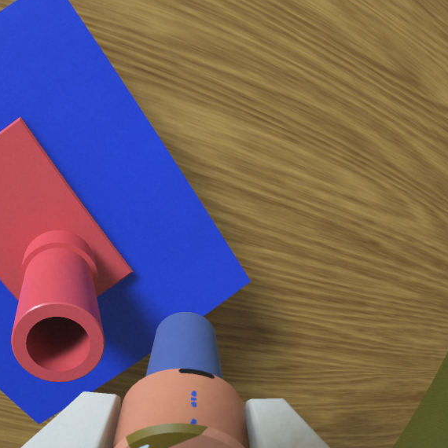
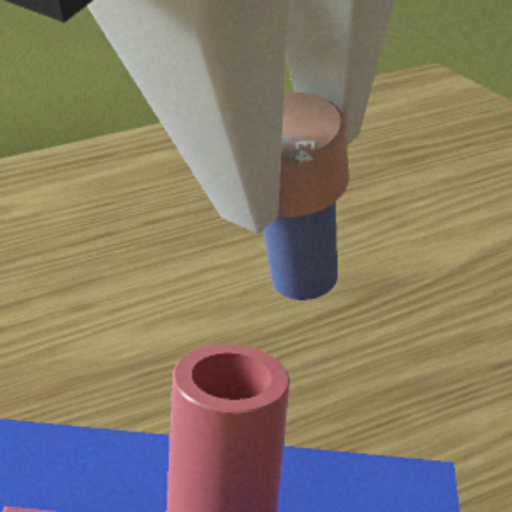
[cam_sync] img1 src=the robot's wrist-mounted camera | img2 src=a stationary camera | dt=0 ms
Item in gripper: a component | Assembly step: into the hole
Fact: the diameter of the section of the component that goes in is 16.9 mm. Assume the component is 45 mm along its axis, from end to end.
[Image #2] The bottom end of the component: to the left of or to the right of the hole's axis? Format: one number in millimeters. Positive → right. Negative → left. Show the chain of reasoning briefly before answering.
Tip at (304, 276), hole at (231, 375)
Gap along the axis ≈ 9.1 mm
Pushed straight in, it lands at (301, 309)
Its miss has a component of 64.5 px right
Scale that way ≈ 4.46 px/mm
Offset = 64.5 / 4.46 = 14.5 mm
Answer: 14.5

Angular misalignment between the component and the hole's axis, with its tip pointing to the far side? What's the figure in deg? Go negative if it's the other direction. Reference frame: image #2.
15

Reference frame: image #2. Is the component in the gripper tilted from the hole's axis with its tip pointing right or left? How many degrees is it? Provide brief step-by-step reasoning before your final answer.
Tip at (304, 276)
30 mm back along its center line: (294, 178)
If it were straight, that would be at (315, 159)
The difference has a component of 20.3 px left
At about 4.59 px/mm, that's 20.3 / 4.59 = 4.4 mm
Its rear end leans asin(4.4 / 30) = 8° that way, so its tip points right
Answer: right, 8 degrees

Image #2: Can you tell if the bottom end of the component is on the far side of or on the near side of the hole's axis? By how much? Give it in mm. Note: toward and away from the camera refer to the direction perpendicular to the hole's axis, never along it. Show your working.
Image #2: tip at (304, 276), hole at (231, 375)
Image #1: tip at (185, 338), hole at (58, 345)
Let g be the gap along the axis, d the offset away from image #2's camera, and s the offset to the right in image #2
s ≈ 14.5 mm
In image #2 it looks 24.1 mm out along the axis: 0.82 g + 0.58 d - 0.02 s = 24.1
In image #1 it looks -1.5 mm out along the axis: 0.52 g - 0.54 d + 0.66 s = -1.5
Solving: g = 9.1 mm, d = 29.2 mm
Answer: far side, 29.2 mm

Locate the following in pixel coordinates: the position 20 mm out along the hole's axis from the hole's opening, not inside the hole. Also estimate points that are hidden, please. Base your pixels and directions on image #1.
(58, 389)

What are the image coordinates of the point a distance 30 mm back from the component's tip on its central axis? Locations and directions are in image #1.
(182, 417)

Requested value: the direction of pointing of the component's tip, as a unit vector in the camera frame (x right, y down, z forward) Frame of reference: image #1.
[0.05, -0.24, 0.97]

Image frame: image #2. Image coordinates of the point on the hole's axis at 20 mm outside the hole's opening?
(236, 297)

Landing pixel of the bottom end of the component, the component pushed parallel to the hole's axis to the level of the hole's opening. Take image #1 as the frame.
(176, 321)

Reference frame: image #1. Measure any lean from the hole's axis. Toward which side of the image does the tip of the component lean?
Right

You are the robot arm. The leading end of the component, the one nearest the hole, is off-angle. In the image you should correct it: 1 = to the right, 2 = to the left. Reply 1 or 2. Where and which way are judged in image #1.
2
